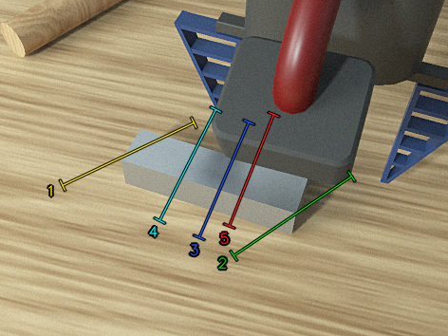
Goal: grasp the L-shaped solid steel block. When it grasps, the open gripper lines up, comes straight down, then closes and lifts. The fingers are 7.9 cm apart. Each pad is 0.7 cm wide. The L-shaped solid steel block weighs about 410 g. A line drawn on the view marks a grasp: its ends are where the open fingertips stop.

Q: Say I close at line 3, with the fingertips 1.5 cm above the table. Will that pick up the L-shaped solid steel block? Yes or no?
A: Yes
